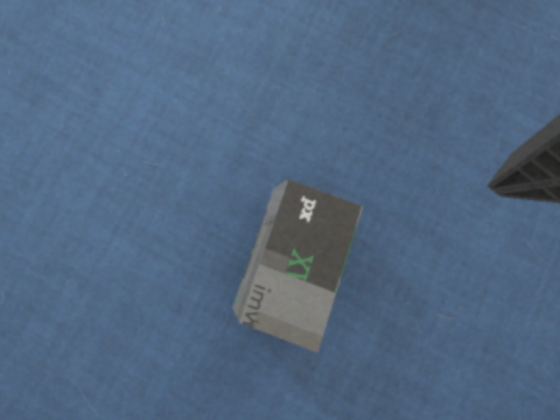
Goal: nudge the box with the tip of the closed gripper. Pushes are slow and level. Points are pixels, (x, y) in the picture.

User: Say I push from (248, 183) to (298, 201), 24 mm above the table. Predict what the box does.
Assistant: It slides, and turns clockwise by about 25° (seen from above).
